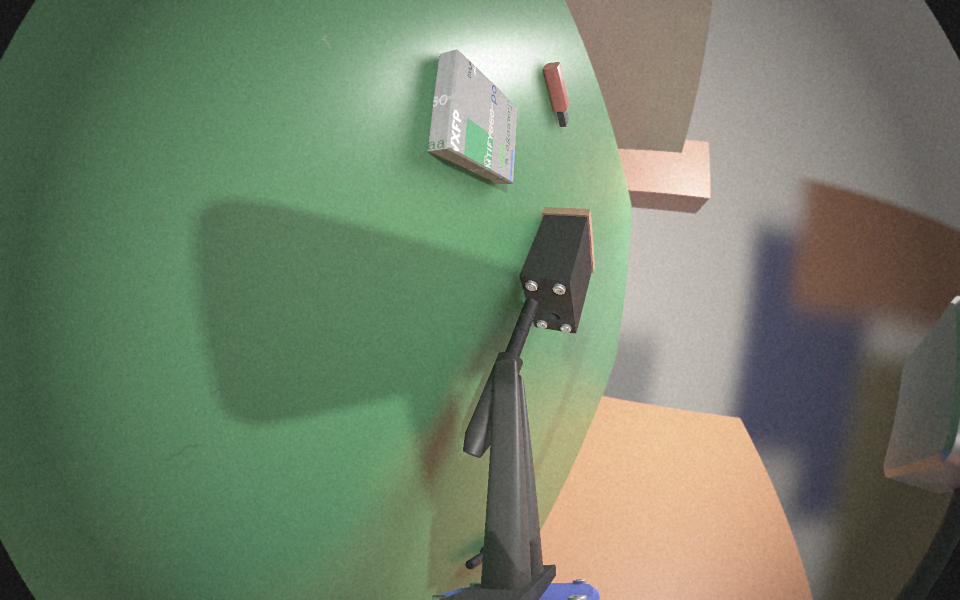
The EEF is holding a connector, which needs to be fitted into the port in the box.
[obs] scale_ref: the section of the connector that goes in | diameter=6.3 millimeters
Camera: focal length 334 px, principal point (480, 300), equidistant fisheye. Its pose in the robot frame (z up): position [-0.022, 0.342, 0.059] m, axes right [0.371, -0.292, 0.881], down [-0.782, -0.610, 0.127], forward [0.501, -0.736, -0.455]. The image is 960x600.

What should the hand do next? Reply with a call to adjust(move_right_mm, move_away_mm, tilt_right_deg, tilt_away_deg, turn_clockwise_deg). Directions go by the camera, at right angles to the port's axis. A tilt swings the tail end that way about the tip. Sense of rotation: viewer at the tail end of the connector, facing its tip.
adjust(12.5, 29.4, 0, 1, 0)

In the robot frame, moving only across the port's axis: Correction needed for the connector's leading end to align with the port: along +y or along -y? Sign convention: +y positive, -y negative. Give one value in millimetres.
-31.9

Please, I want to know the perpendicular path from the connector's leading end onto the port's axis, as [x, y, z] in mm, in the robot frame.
[0.0, -31.9, 2.2]

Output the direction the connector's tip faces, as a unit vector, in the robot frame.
[1.00, -0.02, -0.01]

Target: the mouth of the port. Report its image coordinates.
(553, 316)

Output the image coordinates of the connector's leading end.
(532, 301)

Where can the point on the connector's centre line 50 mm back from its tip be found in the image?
(493, 403)

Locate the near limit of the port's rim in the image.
(555, 313)

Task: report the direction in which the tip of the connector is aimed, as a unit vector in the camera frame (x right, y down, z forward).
[0.37, -0.77, 0.52]

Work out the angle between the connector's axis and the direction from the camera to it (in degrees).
56°

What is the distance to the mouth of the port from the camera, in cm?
18.3 cm

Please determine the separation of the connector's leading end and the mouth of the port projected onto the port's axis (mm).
14.5 mm

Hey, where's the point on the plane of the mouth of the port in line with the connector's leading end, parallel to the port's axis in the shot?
(541, 277)

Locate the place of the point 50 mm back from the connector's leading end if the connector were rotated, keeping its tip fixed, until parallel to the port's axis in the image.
(492, 403)
